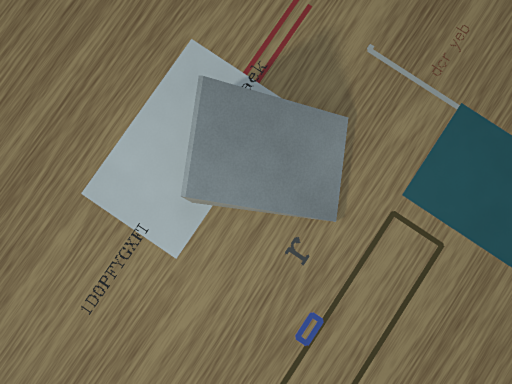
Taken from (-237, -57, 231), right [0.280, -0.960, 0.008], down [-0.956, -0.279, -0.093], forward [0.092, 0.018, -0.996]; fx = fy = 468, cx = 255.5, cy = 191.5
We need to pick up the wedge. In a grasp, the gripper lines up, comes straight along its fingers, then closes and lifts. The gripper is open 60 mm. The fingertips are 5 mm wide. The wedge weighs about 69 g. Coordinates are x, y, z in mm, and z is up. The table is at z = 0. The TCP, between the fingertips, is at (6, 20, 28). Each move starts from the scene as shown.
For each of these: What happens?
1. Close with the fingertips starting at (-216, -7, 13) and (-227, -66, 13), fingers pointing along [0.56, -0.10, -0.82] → It slips out as the fingers close.
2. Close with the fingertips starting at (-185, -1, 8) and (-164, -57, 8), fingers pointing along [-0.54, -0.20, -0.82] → It slips out as the fingers close.
